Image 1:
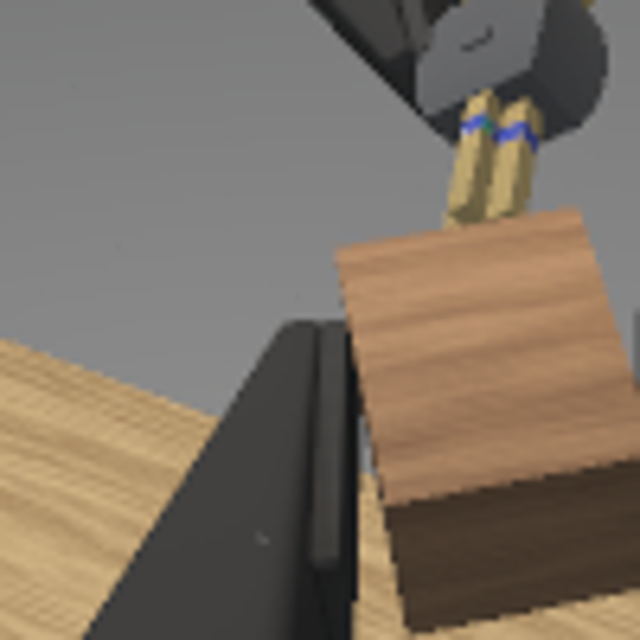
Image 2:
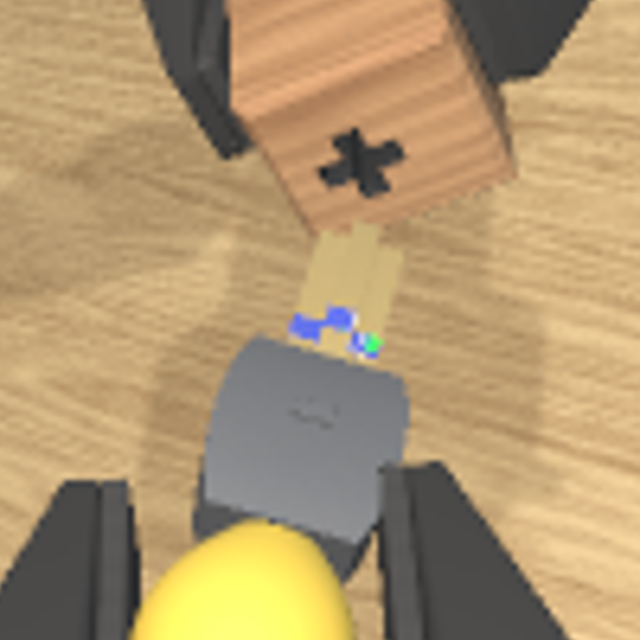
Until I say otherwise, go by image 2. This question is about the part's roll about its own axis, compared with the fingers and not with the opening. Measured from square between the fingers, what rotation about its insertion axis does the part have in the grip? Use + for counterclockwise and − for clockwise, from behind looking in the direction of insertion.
-10°

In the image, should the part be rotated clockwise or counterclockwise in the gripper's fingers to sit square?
counterclockwise

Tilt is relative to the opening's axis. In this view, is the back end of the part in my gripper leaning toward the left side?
Yes

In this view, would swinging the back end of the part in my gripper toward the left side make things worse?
Yes

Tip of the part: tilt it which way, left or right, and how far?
17° to the left

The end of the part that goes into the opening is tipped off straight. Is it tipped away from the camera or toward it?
toward

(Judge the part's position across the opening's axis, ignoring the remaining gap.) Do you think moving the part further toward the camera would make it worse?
No

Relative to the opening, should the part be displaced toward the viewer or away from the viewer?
Toward the viewer

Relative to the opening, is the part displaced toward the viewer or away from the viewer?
Away from the viewer

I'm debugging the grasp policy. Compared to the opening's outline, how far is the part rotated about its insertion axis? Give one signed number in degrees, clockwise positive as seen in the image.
34°

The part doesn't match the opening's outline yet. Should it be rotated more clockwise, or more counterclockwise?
It should be rotated more counterclockwise.

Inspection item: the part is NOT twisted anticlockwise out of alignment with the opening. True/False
True
